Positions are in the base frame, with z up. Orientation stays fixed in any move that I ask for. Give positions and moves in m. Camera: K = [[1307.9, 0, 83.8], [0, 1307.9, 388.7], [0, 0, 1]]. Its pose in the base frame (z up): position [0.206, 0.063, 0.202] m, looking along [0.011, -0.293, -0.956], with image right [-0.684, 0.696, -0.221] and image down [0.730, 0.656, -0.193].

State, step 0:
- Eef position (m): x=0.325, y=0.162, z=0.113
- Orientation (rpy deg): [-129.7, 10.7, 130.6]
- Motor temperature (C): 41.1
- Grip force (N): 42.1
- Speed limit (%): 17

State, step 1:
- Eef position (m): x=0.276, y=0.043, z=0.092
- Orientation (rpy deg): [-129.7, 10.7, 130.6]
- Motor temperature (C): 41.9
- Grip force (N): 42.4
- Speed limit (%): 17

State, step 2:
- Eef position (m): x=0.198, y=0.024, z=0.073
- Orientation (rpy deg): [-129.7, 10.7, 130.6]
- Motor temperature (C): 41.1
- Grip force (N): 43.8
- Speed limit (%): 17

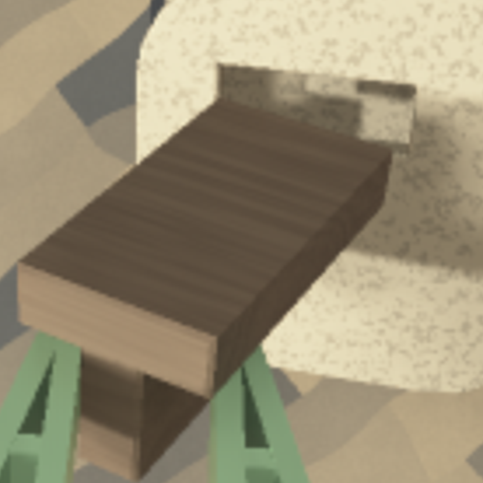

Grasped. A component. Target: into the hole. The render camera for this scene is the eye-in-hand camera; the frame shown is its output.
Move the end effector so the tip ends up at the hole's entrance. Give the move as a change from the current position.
x=-0.006, y=-0.004, z=-0.005

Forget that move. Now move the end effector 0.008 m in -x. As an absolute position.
x=0.190, y=0.024, z=0.073

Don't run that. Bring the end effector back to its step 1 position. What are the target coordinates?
x=0.276, y=0.043, z=0.092
